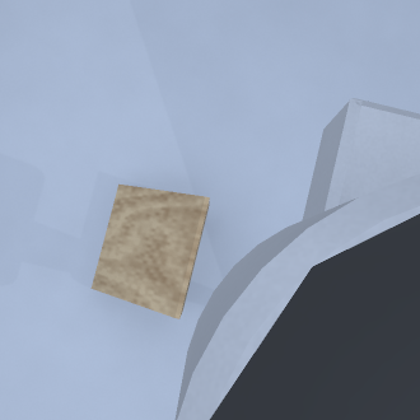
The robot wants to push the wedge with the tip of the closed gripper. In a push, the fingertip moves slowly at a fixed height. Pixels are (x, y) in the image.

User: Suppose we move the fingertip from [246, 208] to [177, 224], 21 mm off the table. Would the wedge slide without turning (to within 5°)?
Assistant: No.

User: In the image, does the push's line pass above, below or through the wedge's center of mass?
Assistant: Above it

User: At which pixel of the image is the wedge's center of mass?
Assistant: [161, 249]
